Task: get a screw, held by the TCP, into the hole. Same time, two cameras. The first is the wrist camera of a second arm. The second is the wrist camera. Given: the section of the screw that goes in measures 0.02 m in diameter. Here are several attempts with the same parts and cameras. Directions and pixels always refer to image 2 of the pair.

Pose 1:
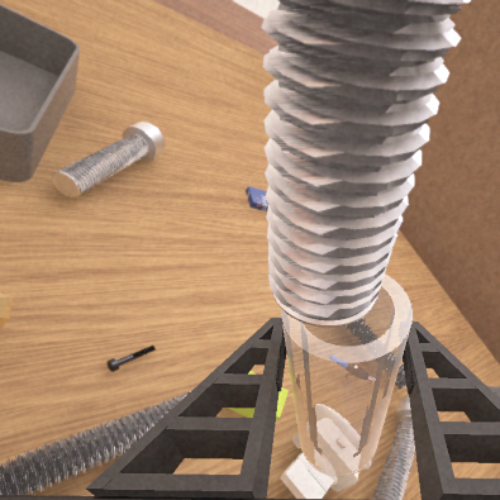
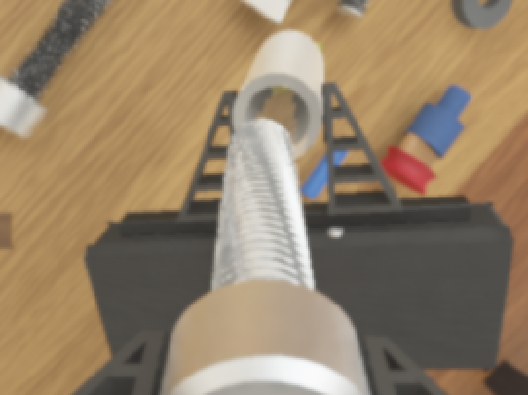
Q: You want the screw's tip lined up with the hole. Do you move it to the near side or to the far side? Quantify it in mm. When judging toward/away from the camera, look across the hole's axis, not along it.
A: 6.6 mm to the near side
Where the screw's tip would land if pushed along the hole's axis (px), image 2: (264,137)

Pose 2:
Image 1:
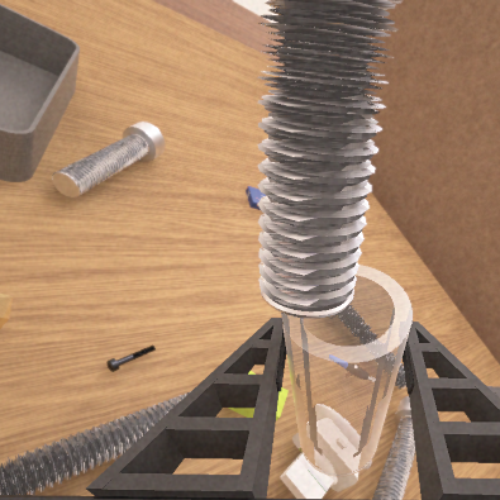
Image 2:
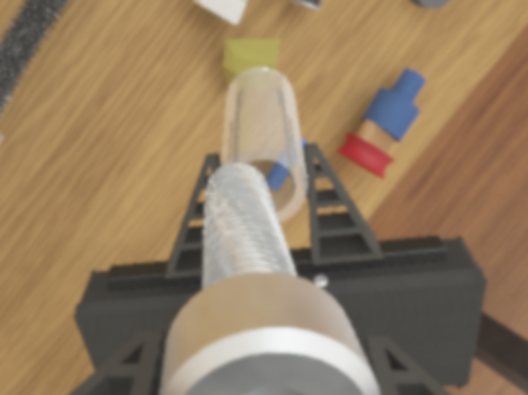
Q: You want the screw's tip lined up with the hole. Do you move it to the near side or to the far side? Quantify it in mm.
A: 0.1 mm to the far side
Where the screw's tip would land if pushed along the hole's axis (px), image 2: (236,188)

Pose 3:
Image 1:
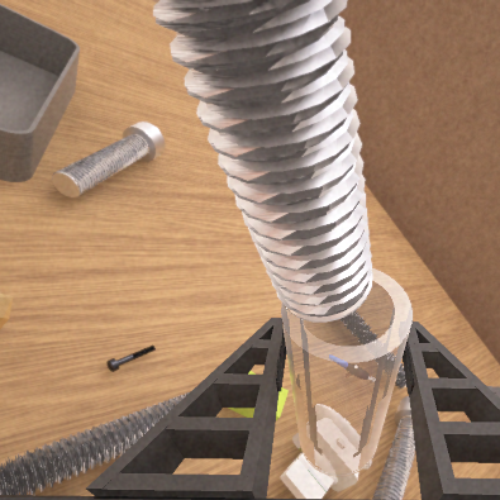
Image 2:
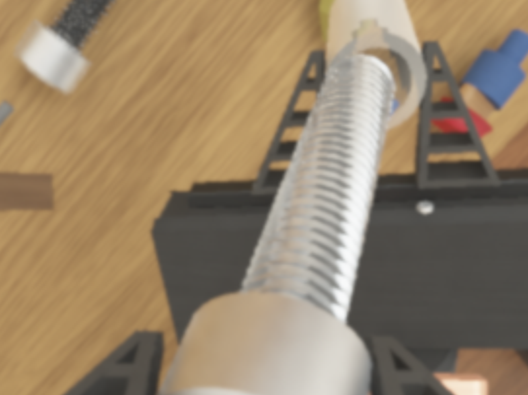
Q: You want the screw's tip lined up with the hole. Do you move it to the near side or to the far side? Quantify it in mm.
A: 1.8 mm to the far side
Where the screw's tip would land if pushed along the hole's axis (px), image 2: (358,81)
